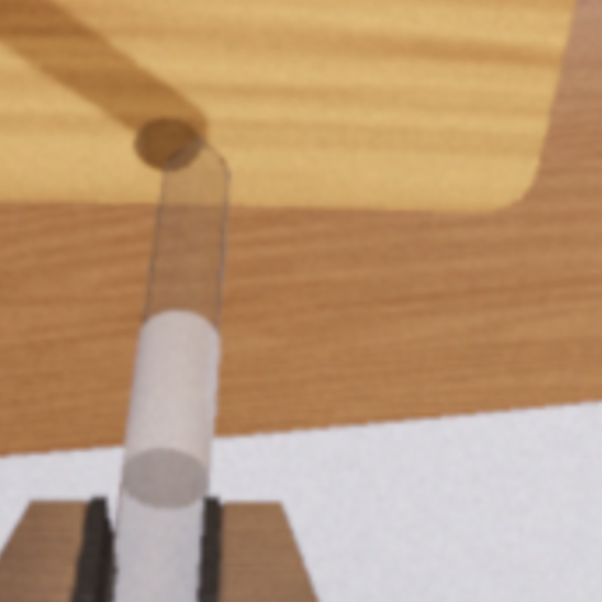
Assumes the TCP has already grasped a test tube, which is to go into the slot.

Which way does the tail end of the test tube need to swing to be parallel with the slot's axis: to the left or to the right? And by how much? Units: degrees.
3° right

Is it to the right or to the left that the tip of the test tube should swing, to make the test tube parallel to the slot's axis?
left

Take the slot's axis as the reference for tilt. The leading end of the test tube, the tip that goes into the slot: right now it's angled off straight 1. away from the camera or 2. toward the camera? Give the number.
1

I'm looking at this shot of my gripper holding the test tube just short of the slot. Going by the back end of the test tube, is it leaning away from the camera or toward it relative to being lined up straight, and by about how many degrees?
Toward the camera, 5°

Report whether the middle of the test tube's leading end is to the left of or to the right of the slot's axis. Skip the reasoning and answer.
right

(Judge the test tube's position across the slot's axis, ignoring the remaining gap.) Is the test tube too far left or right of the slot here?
right
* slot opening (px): x=167, y=145
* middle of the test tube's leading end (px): x=200, y=144
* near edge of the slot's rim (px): x=167, y=117
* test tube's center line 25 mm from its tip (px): x=190, y=236
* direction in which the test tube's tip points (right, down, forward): [0.00, -0.64, 0.77]
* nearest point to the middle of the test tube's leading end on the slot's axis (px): x=167, y=146
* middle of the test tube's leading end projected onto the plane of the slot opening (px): x=200, y=143
